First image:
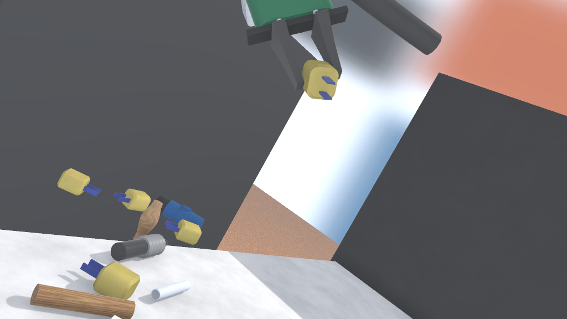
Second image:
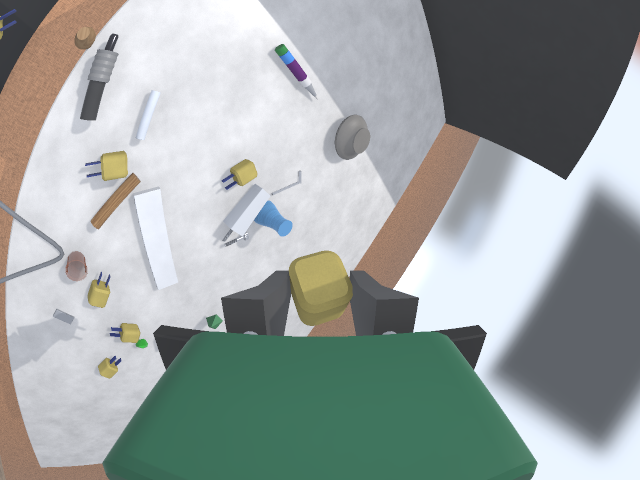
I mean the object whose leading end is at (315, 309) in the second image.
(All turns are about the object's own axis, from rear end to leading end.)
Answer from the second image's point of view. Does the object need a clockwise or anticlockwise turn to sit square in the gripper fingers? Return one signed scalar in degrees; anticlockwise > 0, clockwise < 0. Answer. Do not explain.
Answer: -19
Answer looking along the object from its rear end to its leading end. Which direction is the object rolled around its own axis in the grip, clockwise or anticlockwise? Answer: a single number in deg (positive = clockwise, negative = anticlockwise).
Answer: -19
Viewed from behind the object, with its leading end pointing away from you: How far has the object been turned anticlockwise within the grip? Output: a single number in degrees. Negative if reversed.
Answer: 19
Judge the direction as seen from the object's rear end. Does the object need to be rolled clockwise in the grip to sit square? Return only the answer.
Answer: Yes
